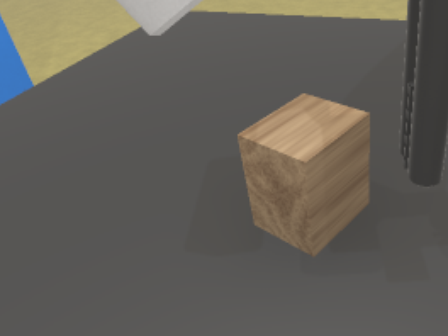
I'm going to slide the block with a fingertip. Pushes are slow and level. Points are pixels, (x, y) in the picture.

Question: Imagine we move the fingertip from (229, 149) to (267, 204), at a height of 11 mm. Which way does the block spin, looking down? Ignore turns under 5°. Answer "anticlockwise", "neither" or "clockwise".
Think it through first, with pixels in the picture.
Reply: In the picture, it goes mostly down.
The center of mass is at (308, 172). Projected to the push's height, it's at (310, 195).
The push's line passes left of the center of mass.
Pushing down, left of the center of mass, turns it counterclockwise.
Answer: anticlockwise
